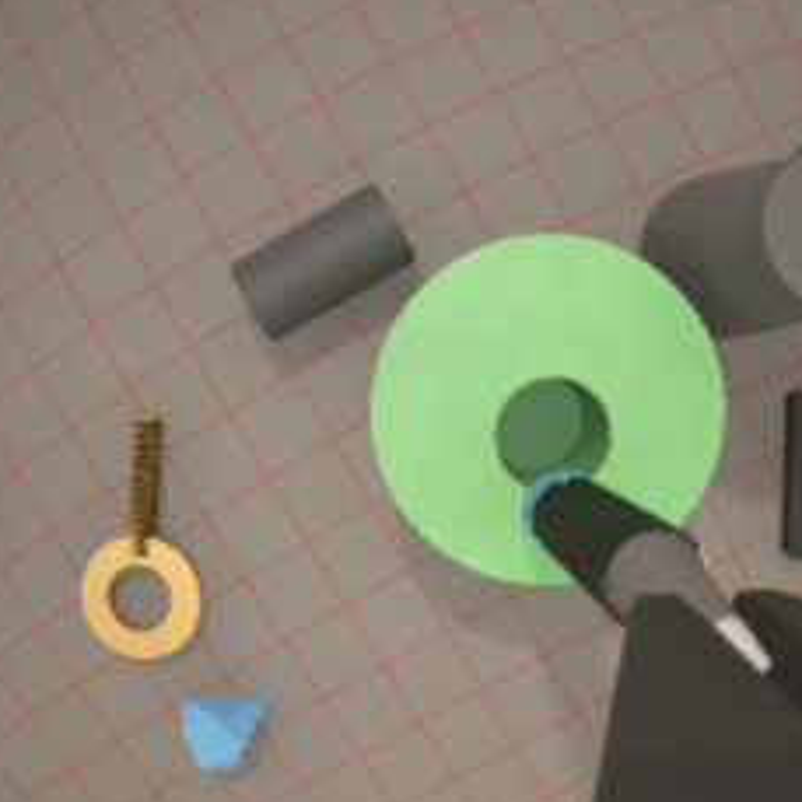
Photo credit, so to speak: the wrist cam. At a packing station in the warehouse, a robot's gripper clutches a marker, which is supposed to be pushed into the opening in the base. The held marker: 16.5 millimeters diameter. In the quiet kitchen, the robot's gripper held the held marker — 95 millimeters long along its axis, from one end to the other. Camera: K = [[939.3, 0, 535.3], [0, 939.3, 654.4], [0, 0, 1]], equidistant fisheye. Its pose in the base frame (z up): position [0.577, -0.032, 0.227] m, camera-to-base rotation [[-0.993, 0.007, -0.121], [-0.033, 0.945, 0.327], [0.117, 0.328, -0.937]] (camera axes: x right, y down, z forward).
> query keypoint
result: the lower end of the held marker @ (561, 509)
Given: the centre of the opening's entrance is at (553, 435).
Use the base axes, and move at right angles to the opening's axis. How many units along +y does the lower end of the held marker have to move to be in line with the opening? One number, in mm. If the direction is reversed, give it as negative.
-14
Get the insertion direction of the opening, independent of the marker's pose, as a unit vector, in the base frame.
[0.00, 0.00, -1.00]
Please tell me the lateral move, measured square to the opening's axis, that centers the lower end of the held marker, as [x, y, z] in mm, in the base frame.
[1.5, -14.5, 0.0]
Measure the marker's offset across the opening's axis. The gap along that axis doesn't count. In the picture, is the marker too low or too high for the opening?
It's too low in the picture.
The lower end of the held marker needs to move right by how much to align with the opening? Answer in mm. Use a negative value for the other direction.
-1
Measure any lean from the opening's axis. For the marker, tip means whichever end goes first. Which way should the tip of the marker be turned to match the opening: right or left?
Right
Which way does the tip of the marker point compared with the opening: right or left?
Left
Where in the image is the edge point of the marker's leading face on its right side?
(595, 508)
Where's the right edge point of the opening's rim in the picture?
(611, 435)
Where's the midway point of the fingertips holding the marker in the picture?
(702, 630)
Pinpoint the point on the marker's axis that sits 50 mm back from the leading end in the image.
(637, 566)
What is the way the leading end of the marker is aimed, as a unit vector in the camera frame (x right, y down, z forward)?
[-0.20, -0.32, 0.93]
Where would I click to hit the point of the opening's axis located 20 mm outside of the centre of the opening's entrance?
(568, 446)
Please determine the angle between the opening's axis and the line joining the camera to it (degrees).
10°
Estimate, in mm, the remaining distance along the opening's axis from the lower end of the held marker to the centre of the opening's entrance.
Hard to tell when looking along the axis: about 0 to 16 mm. A side view would help.
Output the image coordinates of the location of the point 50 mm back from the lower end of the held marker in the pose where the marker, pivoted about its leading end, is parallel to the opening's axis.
(608, 569)
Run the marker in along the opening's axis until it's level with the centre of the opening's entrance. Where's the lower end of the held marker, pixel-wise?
(558, 505)
